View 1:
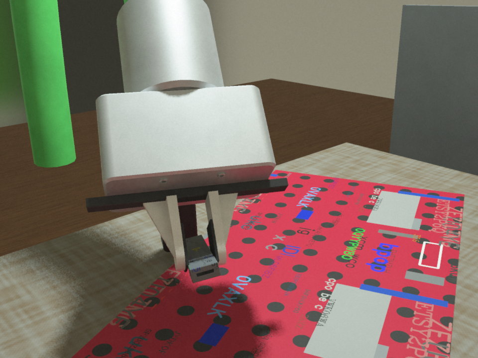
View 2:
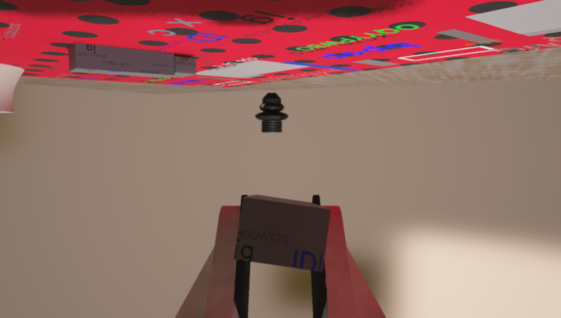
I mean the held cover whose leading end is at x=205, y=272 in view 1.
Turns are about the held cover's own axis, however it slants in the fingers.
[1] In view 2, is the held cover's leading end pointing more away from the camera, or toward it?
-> away
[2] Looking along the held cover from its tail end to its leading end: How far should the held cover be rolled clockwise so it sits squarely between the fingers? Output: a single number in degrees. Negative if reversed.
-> -8
